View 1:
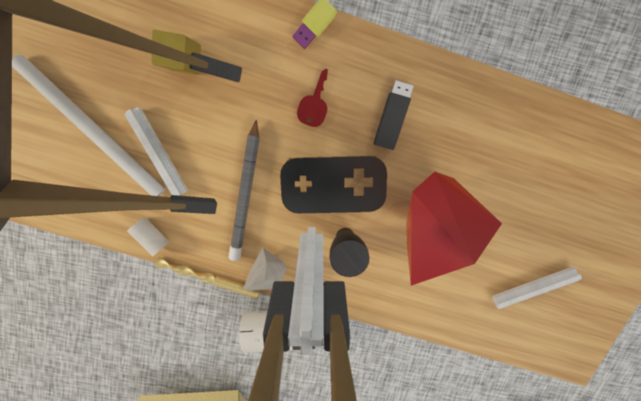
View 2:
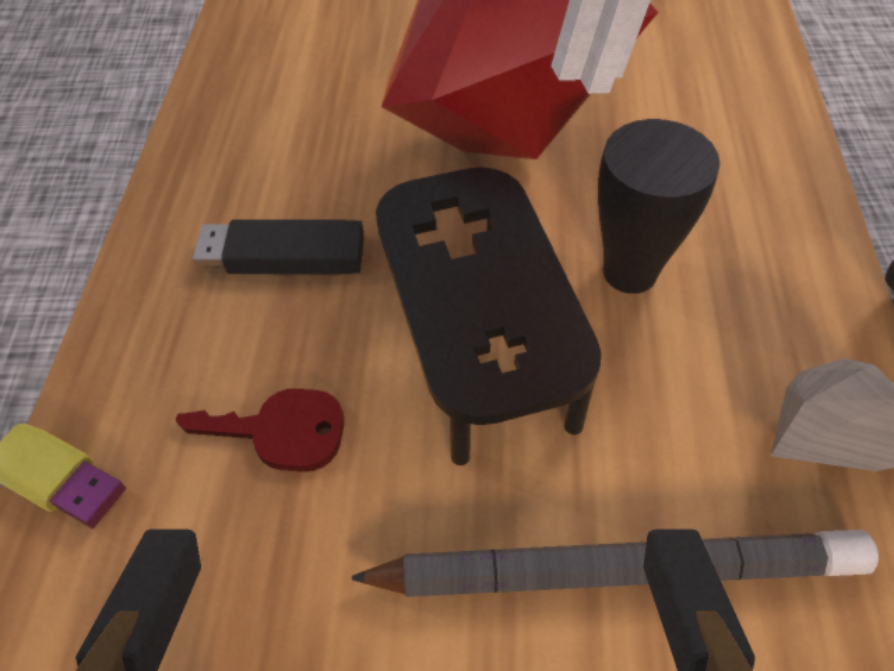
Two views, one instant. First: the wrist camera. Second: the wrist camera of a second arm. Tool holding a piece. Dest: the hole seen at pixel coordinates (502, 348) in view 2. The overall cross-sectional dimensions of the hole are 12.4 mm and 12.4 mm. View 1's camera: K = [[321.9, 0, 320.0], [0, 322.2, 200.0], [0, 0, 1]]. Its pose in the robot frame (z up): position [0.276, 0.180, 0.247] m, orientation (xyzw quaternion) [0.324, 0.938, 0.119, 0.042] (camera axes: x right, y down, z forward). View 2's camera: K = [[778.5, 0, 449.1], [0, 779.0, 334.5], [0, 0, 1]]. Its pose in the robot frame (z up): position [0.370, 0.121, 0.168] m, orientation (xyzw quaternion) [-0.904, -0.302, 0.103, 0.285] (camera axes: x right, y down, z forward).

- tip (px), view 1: (311, 236)
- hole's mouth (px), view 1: (303, 184)
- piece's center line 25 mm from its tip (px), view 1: (310, 263)
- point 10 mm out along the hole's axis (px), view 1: (302, 187)
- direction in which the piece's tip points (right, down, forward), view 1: [0.00, -0.40, 0.91]
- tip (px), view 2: (585, 74)
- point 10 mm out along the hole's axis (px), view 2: (504, 323)
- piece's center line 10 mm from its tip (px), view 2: (602, 21)
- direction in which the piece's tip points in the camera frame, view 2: [-0.14, 0.60, 0.79]
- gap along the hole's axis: 67.3 mm
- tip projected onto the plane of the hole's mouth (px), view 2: (550, 309)
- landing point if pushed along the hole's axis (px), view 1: (314, 203)
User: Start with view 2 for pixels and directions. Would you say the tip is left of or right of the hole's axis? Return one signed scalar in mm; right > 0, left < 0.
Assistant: 10.3
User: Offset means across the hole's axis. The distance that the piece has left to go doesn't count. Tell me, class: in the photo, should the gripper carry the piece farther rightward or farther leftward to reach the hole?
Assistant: It should carry it farther leftward.
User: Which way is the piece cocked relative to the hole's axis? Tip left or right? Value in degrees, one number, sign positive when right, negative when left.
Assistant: -9
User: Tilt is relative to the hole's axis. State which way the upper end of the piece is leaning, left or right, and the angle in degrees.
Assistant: Right, 9 degrees
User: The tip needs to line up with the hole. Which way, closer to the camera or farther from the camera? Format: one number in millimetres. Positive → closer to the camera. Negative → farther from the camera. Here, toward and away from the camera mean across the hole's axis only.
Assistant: 13.3
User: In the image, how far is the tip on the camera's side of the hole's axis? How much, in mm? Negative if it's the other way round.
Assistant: -13.3
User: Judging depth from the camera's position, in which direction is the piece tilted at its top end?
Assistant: Away from the camera's position
